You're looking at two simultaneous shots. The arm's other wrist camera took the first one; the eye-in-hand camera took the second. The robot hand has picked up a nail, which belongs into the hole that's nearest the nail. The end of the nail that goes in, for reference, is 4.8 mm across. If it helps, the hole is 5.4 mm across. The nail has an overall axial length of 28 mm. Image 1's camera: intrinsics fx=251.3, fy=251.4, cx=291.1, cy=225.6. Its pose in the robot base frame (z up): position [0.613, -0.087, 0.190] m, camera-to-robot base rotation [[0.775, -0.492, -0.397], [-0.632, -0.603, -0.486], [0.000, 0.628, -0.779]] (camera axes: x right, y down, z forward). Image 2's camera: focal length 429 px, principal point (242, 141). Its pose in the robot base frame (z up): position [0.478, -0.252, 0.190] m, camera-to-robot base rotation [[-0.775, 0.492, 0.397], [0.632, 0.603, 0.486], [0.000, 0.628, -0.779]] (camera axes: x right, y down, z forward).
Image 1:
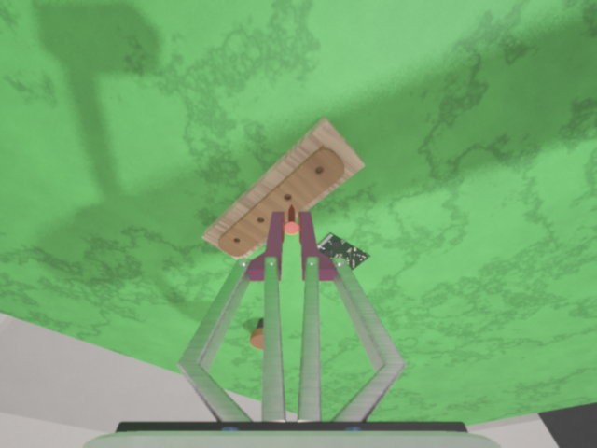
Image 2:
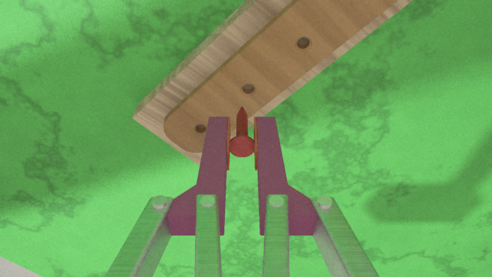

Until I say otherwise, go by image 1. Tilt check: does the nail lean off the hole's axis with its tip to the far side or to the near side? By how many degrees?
0°
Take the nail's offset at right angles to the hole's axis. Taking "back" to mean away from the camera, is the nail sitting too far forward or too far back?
too far forward
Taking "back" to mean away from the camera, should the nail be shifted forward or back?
back
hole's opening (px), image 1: (288, 197)
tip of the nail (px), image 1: (291, 204)
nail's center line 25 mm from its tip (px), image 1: (291, 225)
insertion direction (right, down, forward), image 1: [0.00, -0.63, 0.78]
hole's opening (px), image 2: (248, 90)
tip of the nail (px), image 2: (242, 106)
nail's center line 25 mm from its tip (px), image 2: (242, 142)
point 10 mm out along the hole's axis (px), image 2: (248, 102)
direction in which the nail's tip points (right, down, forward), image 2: [0.00, -0.63, 0.78]
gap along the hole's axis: 12 mm
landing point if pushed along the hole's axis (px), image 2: (242, 92)
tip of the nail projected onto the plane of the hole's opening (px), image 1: (291, 196)
